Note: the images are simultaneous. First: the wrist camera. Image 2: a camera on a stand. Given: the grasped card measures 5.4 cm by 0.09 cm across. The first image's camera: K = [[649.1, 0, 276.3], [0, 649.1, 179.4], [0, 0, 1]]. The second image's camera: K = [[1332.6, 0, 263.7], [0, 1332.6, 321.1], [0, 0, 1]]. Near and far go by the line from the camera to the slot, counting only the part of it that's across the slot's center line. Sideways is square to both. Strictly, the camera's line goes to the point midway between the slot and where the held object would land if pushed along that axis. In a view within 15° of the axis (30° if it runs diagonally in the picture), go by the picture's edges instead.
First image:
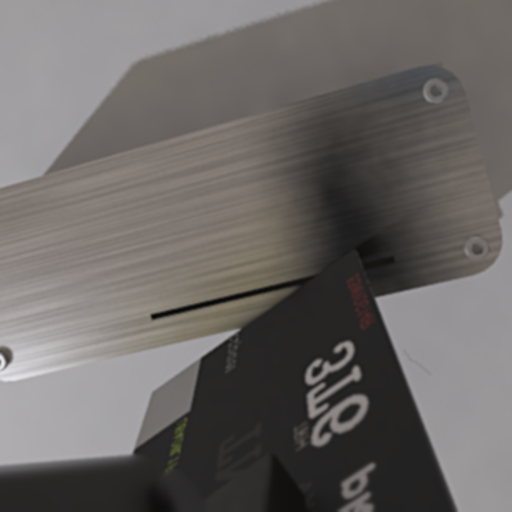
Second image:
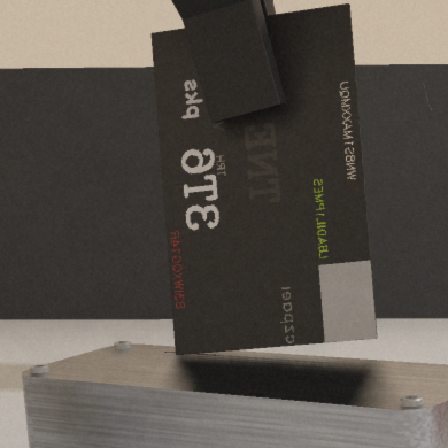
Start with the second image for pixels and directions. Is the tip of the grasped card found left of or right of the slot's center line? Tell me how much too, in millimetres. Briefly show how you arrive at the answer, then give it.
Tip at (274, 347), slot at (246, 357)
Gap along the axis ≈ 1.8 mm
Pushed straight in, it lands at (275, 354)
Its miss has a component of 29.0 px right
Scale that way ≈ 3.87 px/mm
Offset = 29.0 / 3.87 = 7.5 mm
Answer: Right, 7.5 mm
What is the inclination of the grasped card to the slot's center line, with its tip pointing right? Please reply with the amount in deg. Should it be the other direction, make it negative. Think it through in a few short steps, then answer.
Tip at (274, 347)
50 mm back along its center line: (259, 155)
If it were straight, that would be at (261, 153)
The difference has a component of 1.4 px left
At about 3.9 px/mm, that's 1.4 / 3.9 = 0.4 mm
Its tail end leans asin(0.4 / 50) = 0° that way
Answer: 0
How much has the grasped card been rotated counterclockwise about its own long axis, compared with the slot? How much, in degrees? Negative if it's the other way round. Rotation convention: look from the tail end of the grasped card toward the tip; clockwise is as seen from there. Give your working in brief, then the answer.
Across its tip, its midline runs from (181, 354) to (371, 339)
Matched to the slot, that would run from (197, 353) to (358, 339)
So it's rolled about 21° counterclockwise
Answer: +21
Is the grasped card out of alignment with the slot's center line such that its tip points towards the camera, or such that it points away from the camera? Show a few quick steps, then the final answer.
If it were straight, the grasped card would be seen about 79° from end-on
It's seen about 91° from end-on
Its tail end leans 91 - 79 = 12° away from the camera, so its tip points towards the camera
Answer: Towards
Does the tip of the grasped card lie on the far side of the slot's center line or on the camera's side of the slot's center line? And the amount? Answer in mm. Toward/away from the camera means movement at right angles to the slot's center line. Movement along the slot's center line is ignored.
Far side, 1.8 mm
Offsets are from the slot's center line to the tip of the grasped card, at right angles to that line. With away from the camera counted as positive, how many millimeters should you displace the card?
-1.8 mm
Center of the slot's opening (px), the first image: (268, 289)
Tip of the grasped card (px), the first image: (252, 323)
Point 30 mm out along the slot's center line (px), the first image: (238, 338)
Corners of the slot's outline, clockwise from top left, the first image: (153, 313), (389, 256), (391, 263), (155, 319)
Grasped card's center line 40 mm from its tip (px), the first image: (245, 440)
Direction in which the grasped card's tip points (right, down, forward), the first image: [-0.01, -0.23, 0.97]
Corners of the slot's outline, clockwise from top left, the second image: (165, 352), (168, 351), (334, 362), (331, 364)
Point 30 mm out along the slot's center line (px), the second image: (237, 241)
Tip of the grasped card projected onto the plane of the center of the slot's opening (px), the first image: (253, 320)
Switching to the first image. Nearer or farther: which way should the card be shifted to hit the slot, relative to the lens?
Nearer
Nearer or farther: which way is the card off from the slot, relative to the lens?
Farther
